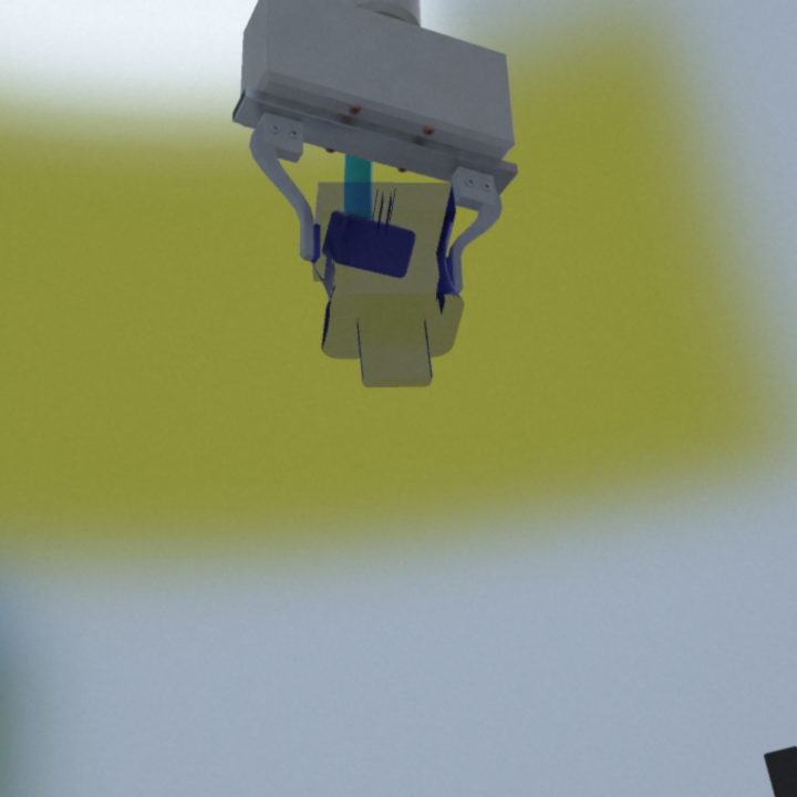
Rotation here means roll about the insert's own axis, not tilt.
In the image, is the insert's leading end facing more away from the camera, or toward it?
toward
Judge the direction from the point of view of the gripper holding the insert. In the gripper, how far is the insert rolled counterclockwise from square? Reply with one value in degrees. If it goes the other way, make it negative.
-18
